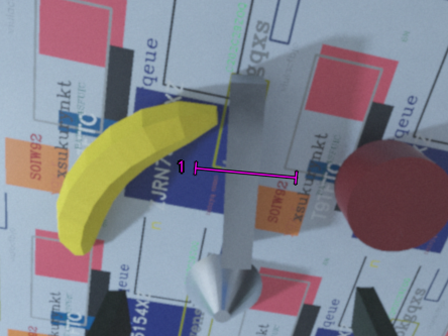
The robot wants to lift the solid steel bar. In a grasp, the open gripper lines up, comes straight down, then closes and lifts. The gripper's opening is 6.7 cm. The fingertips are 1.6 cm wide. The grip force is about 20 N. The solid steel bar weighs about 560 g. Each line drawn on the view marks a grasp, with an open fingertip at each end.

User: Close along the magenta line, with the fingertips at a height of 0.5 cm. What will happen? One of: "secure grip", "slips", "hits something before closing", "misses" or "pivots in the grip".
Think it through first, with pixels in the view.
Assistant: Open fingertips: (195, 168) and (295, 177)
Way in: clear.
The fingers overlap it by 2.5 cm from their tips.
Width at the pads: 1.9 cm
Once gripped, the pads press on it head-on.
Weight: about 560 g
Center of mass: (241, 174), 0.3 cm horizontally from the middle of where it's gripped
The pads can hold that.
Answer: secure grip
